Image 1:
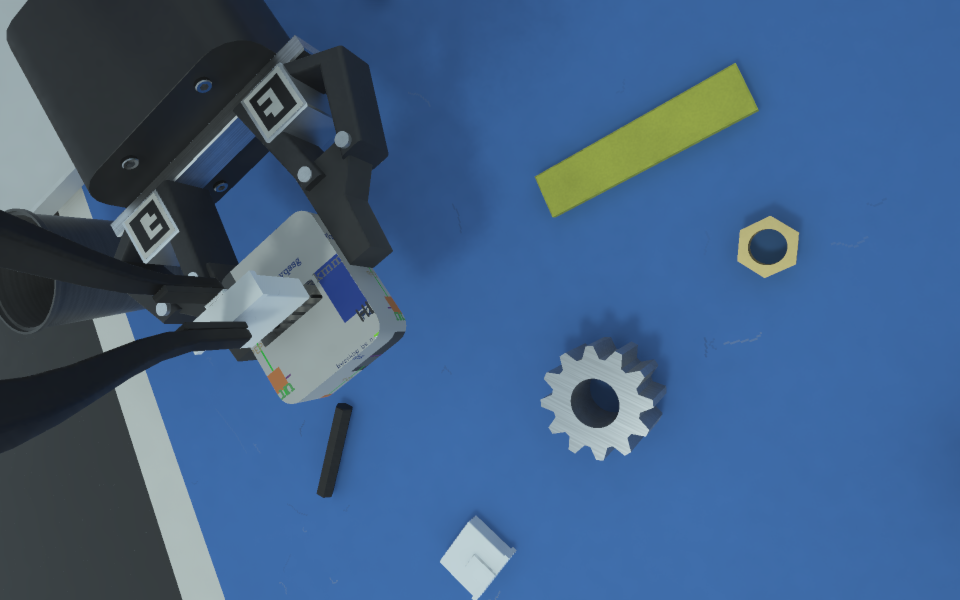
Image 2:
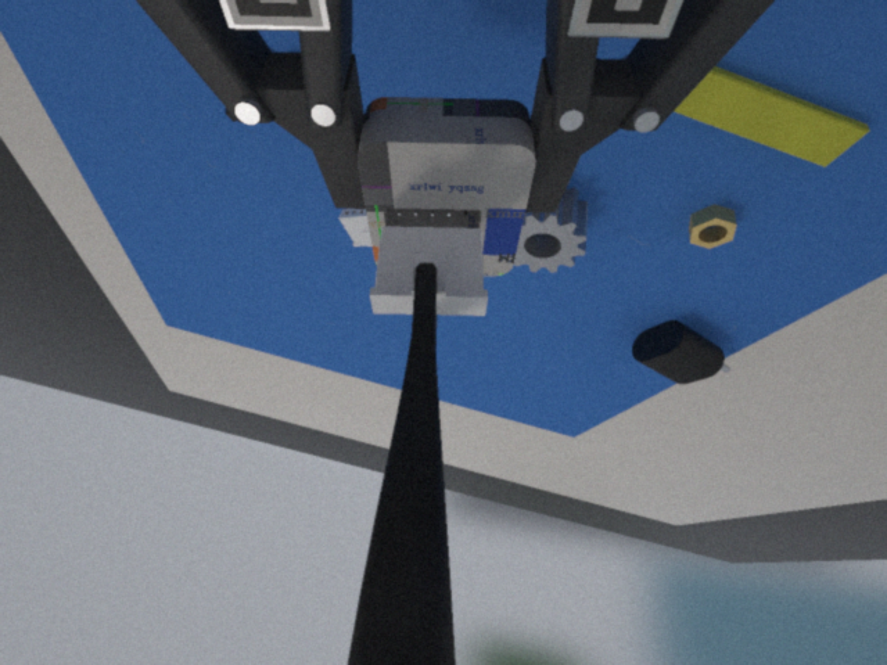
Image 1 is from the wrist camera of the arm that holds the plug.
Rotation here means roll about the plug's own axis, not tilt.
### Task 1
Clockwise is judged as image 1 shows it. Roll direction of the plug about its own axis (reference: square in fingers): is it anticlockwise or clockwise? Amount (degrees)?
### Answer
0 deg
